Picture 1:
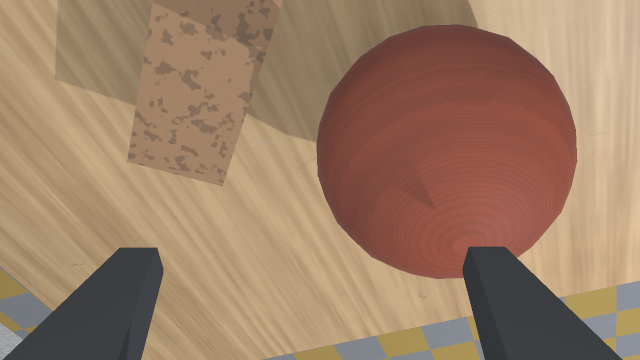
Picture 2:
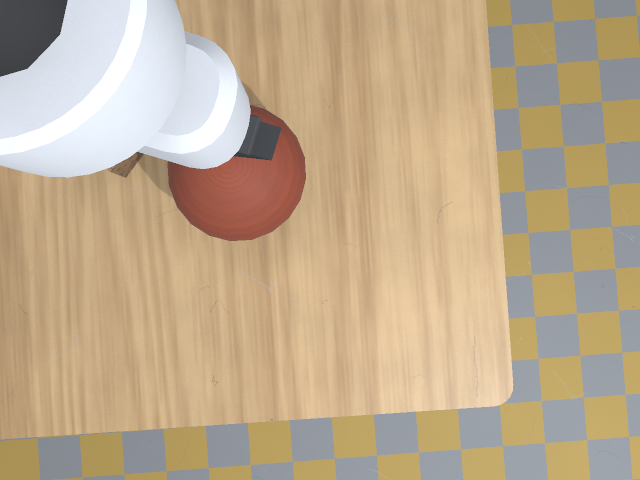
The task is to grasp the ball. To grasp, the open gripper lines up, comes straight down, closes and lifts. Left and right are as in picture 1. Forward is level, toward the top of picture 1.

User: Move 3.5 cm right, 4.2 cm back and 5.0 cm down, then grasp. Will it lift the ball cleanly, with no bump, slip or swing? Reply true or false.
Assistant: false

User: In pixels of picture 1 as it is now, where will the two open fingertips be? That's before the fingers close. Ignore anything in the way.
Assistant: (319, 227) and (511, 226)

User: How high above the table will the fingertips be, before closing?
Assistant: 3.3 cm
